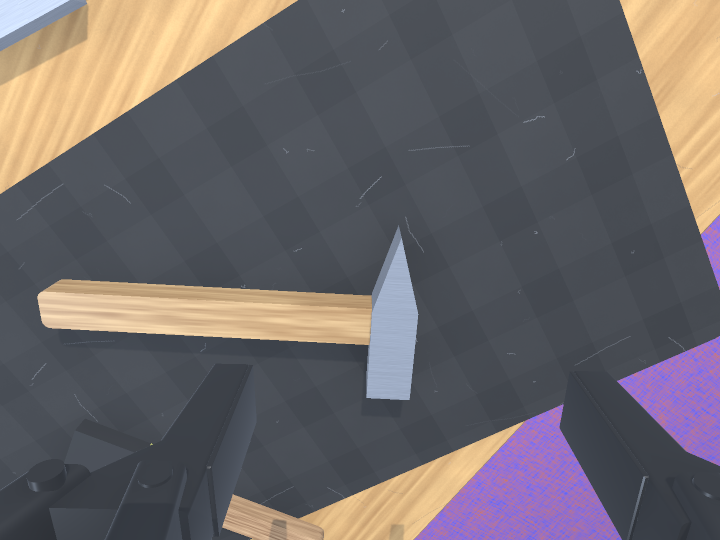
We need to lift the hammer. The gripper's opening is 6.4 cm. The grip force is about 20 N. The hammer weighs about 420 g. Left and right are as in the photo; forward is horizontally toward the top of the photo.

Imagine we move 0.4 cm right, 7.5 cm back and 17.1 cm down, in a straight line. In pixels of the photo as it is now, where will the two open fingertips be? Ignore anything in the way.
(333, 334) and (444, 336)

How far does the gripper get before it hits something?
About 18.1 cm

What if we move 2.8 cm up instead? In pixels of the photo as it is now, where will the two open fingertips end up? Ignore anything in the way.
(217, 498) and (631, 507)
